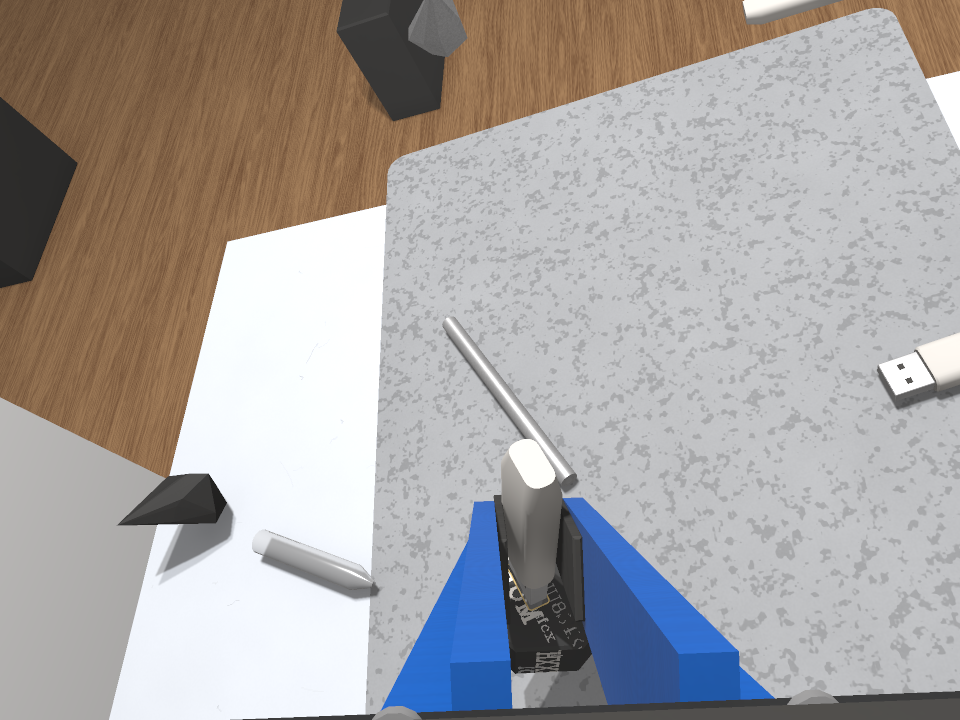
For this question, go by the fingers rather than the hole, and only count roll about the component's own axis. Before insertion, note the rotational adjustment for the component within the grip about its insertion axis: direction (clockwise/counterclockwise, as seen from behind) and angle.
Clockwise, 23°
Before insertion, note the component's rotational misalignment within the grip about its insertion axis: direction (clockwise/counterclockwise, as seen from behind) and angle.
Counterclockwise, 23°
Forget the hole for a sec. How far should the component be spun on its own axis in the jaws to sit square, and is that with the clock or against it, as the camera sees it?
23 degrees with the clock
